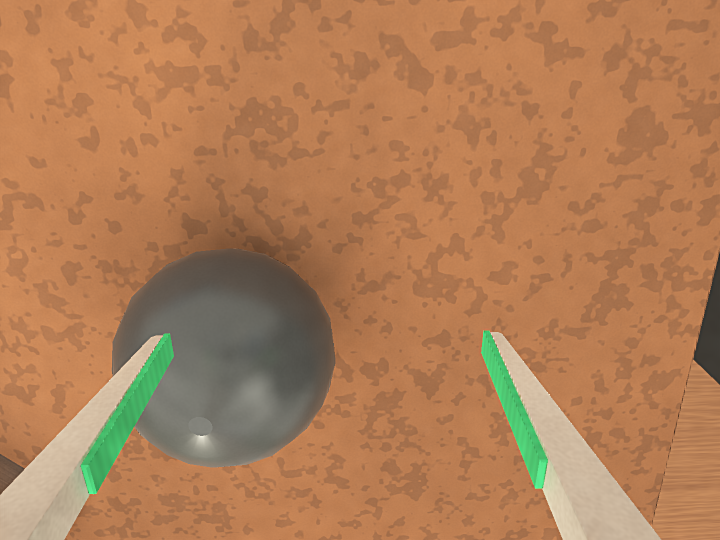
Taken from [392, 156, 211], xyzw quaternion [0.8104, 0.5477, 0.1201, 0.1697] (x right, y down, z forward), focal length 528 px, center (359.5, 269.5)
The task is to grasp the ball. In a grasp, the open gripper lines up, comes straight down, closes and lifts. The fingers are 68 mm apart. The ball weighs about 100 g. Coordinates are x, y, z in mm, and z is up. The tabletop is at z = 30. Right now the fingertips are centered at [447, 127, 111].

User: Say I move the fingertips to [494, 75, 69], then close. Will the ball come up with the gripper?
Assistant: No.
